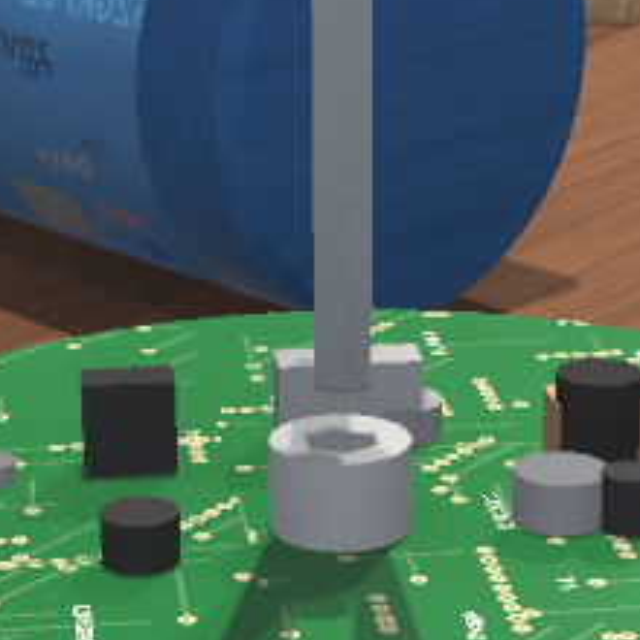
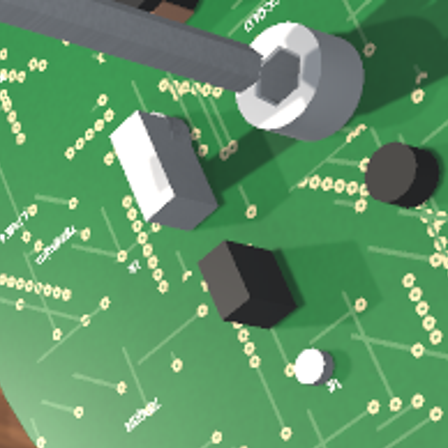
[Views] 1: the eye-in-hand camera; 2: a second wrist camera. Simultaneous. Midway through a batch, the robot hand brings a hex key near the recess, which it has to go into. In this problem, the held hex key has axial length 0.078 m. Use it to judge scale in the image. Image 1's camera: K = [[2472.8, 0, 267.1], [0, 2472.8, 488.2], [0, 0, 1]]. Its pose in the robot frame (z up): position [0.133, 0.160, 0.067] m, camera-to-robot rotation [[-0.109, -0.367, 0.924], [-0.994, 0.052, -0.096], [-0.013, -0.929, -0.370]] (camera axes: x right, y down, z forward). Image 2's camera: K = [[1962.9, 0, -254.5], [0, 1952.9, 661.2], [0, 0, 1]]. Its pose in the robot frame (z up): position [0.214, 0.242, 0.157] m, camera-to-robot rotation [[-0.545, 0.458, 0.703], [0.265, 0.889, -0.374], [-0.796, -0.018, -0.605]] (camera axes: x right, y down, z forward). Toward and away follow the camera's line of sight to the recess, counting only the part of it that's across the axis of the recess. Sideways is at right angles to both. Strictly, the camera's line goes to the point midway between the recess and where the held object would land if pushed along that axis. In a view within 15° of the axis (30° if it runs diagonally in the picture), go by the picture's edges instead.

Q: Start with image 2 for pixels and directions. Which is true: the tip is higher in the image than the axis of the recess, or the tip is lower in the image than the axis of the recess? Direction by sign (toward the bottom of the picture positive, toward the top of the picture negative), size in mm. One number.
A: 0.3
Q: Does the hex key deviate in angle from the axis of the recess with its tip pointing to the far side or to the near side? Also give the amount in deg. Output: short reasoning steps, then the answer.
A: If it were straight, the hex key would be seen about 42° from end-on
It's seen about 42° from end-on
Its rear end leans 42 - 42 = 0°
Answer: 0°
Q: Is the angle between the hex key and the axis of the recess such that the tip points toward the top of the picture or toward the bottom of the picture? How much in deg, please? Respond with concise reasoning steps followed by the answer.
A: Tip at (246, 69)
20 mm back along its center line: (96, 23)
If it were straight, that would be at (96, 23)
The difference has a component of 0.0 px toward the bottom of the picture
At about 12.33 px/mm, that's 0.0 / 12.33 = 0.0 mm
Its rear end leans asin(0.0 / 20) = 0° that way
Answer: 0°
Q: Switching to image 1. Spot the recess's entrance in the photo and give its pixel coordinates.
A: (340, 438)
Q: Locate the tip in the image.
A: (342, 384)
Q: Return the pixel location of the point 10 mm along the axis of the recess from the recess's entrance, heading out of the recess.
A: (339, 299)
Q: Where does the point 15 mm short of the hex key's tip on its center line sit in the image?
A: (342, 169)
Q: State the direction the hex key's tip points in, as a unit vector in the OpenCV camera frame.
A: [0.01, 0.93, 0.37]
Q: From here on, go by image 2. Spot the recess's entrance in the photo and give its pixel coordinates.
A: (277, 76)
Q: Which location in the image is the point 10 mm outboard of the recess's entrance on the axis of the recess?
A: (207, 54)
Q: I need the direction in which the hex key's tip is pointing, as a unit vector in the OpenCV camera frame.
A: [0.80, 0.02, 0.61]
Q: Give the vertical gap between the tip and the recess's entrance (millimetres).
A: 3.7
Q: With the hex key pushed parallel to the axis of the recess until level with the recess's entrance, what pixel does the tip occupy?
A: (271, 77)
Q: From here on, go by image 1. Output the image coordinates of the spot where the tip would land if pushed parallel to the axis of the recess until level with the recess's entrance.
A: (343, 435)
